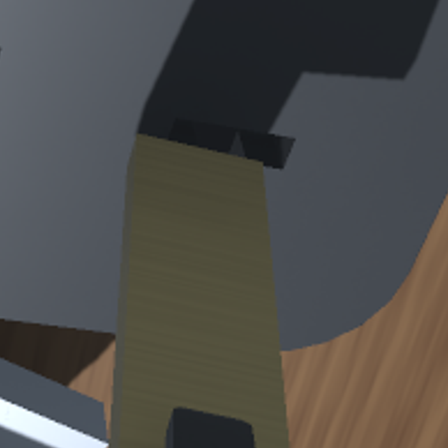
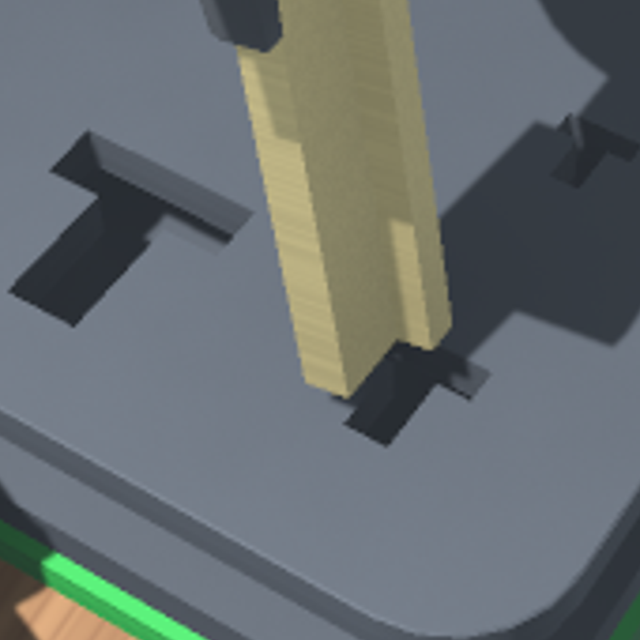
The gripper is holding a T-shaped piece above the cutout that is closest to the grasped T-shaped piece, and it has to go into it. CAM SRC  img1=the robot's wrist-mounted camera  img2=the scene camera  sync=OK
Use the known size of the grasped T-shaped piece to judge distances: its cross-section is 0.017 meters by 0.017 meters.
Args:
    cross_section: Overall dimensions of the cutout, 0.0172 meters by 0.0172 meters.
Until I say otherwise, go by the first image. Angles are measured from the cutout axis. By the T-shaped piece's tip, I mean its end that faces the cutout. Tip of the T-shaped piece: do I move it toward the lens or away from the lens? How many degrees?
Toward the lens, 9°

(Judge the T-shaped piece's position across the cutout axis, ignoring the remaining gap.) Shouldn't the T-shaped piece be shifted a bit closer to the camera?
No

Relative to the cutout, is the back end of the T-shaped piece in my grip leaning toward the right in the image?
No

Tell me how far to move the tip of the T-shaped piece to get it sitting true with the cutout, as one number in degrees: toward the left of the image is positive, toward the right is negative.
6°

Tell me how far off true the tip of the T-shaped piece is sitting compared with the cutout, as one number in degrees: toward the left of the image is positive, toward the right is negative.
-6°

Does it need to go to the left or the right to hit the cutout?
right

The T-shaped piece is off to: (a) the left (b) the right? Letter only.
a
